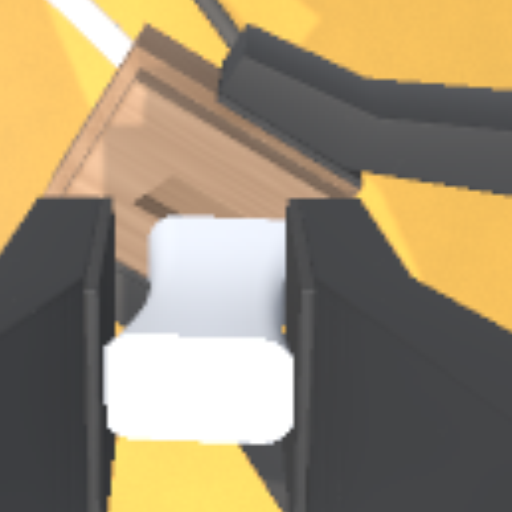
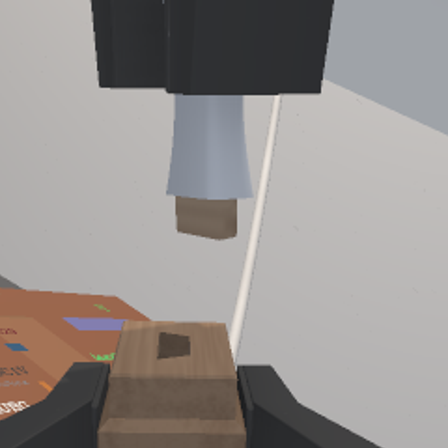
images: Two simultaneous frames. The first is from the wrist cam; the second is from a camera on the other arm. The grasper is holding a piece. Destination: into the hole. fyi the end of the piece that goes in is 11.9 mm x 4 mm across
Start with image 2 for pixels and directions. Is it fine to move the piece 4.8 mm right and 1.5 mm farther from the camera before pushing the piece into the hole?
No. That move goes the wrong way. Tilt the piece's rear end 2° right and 3° closer to the camera, pivoting on its leading end. Roll it 31° clockwise, as seen from its rear end. Shift the piece 4.8 mm left and 1.5 mm farther from the camera. Then slide it straight in.
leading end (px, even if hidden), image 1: (232, 240)
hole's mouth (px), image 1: (198, 216)
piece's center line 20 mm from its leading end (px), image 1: (213, 321)
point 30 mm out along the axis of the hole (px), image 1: (184, 322)
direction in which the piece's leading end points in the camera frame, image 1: [0.03, -0.29, 0.96]
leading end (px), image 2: (208, 235)
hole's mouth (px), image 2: (174, 345)
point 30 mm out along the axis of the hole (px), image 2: (178, 145)
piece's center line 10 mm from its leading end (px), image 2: (208, 164)
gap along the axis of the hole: 17.6 mm
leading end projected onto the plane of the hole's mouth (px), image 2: (204, 348)
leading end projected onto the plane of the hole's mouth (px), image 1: (235, 187)
